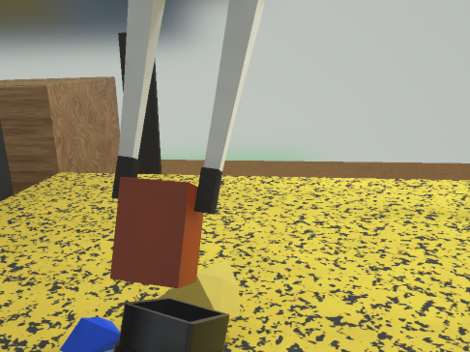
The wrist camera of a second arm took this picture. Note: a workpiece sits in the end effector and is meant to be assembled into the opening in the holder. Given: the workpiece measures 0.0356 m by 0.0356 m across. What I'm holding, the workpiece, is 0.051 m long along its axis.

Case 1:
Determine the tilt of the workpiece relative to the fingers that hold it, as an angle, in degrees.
3.7°

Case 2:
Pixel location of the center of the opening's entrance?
(178, 309)

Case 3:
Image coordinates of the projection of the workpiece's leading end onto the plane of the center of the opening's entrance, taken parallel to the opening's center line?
(151, 307)

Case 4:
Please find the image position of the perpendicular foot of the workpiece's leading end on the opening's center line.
(182, 282)

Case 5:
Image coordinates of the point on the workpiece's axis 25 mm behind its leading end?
(160, 233)

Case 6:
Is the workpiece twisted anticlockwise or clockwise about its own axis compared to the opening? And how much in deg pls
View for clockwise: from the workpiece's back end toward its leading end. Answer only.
anticlockwise, 15.6°

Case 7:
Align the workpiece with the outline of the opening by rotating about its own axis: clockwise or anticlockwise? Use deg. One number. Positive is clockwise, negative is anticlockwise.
15.6

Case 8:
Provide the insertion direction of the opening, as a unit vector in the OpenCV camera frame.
[-0.16, 0.98, 0.07]

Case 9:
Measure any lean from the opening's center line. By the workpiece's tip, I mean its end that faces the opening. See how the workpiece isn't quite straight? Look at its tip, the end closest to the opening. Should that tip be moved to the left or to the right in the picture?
Left

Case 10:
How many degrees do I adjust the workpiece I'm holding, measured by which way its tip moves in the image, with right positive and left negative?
-3.1°

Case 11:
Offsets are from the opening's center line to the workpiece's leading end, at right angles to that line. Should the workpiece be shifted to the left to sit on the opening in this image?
No

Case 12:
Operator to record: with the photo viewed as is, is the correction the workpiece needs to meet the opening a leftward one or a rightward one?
Rightward

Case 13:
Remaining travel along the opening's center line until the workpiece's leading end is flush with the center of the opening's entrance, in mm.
15 mm

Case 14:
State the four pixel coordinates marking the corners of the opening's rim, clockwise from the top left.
(131, 303), (169, 298), (223, 314), (190, 322)

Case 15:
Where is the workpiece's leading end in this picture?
(155, 280)

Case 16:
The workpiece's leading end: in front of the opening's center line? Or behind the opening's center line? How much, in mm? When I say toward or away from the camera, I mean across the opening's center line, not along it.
Unclear from this view: probably between 12 mm in front and 1 mm in front. A closer look or another angle would help.

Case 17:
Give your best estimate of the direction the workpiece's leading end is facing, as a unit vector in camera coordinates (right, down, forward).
[-0.11, 0.99, 0.04]
